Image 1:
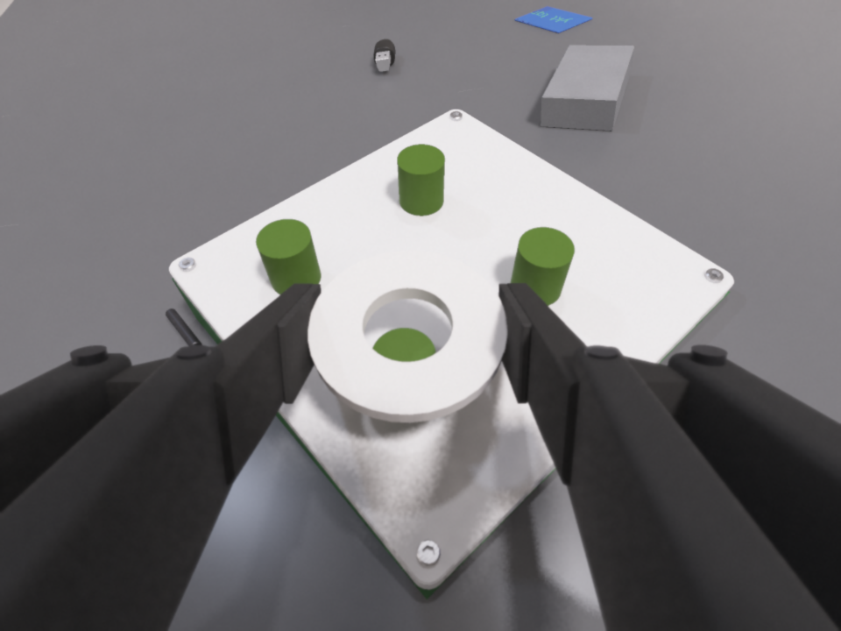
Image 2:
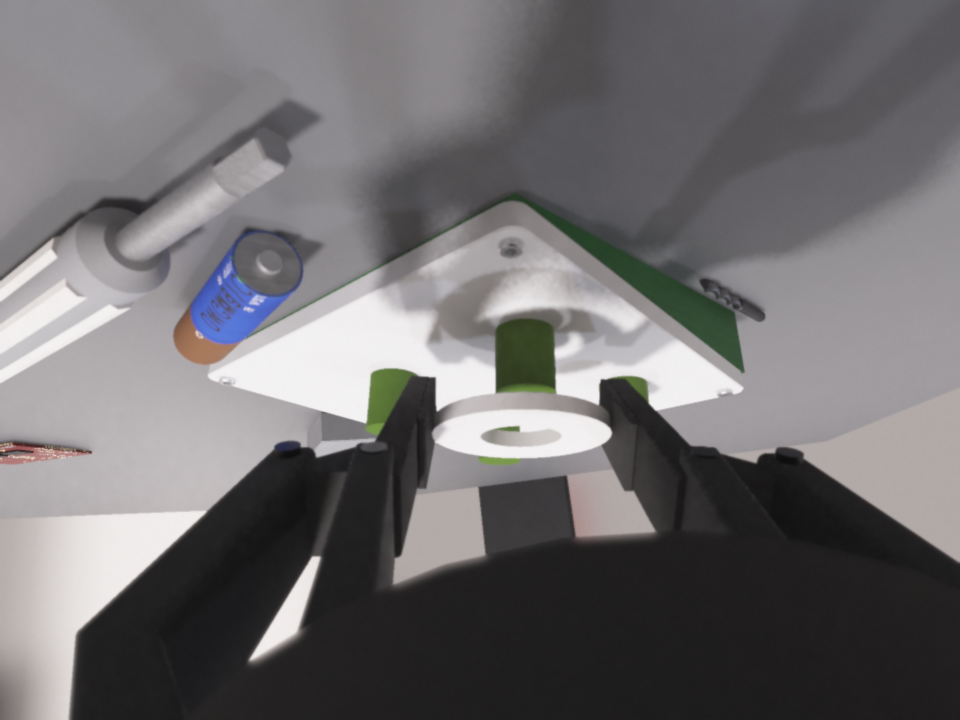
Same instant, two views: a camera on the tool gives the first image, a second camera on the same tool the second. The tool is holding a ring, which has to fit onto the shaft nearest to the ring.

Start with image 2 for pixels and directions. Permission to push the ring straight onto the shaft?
Yes. It's lined up and straight, so guide it straight on.
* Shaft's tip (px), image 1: [403, 354]
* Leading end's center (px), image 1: [408, 333]
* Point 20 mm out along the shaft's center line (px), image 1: [399, 303]
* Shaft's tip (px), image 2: [525, 394]
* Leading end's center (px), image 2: [520, 420]
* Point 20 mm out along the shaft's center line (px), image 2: [527, 473]
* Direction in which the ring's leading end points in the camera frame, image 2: [0.01, -0.92, 0.39]
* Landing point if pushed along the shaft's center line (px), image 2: [520, 396]
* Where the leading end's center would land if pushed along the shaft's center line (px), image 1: [409, 348]
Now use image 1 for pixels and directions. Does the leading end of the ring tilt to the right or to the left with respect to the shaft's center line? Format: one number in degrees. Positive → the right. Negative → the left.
0
